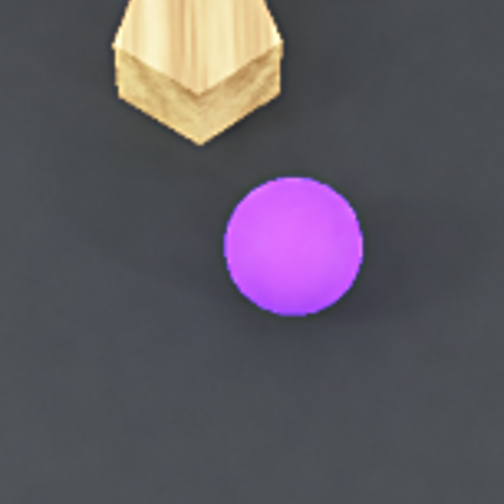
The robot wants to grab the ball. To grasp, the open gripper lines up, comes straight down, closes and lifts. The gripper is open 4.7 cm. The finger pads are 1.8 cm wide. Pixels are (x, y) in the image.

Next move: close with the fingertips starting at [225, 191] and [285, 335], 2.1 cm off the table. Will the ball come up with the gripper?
Yes
